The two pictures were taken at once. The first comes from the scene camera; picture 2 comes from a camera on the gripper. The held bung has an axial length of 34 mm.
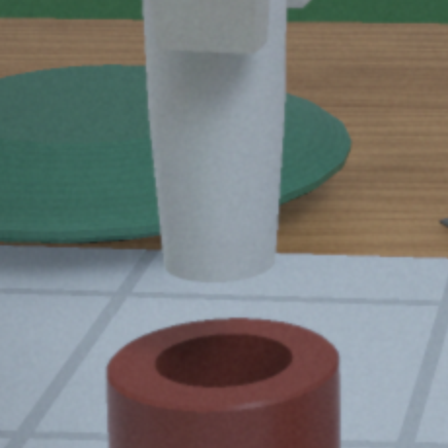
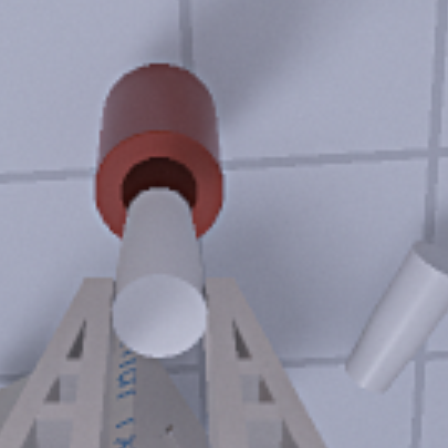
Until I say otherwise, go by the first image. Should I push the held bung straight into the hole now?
Yes. It's lined up and straight, so slide it straight in.
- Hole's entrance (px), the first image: (224,359)
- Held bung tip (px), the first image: (220,262)
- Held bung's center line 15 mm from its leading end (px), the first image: (217,125)
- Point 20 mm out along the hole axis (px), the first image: (220,180)
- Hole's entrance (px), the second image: (159,192)
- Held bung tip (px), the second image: (159,217)
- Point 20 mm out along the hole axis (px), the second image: (159,242)
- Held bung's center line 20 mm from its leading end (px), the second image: (159,272)
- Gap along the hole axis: 10.9 mm
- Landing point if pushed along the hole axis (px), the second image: (159,191)
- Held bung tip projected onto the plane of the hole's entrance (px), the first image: (221,359)
